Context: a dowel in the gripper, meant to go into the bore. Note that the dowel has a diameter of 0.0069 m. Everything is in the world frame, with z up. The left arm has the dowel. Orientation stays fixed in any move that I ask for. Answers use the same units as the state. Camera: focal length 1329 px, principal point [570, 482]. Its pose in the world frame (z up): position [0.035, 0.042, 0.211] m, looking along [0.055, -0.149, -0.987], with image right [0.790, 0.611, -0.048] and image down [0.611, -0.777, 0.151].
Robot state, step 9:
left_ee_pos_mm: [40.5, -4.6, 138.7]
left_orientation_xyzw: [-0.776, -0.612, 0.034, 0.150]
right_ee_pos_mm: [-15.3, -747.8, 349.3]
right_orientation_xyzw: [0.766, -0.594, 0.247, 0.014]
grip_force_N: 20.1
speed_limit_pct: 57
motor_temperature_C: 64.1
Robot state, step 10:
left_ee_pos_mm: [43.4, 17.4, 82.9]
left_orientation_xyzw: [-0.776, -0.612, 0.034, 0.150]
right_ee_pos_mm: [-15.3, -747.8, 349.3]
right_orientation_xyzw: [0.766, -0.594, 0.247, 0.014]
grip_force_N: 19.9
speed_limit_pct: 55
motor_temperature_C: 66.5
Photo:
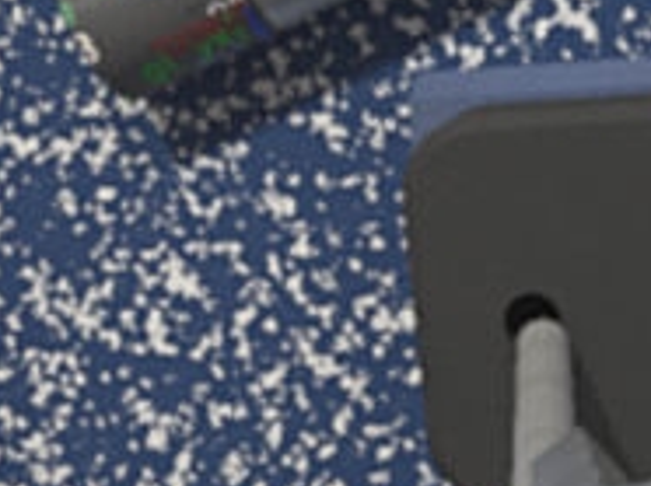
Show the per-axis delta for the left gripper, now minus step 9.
[2.9, 22.0, -55.8]

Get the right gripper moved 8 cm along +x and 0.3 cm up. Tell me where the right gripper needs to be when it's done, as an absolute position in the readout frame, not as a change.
[64.7, -747.8, 352.3]

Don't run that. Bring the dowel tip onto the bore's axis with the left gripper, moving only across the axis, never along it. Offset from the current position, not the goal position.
[-2.8, 0.9, 0.5]
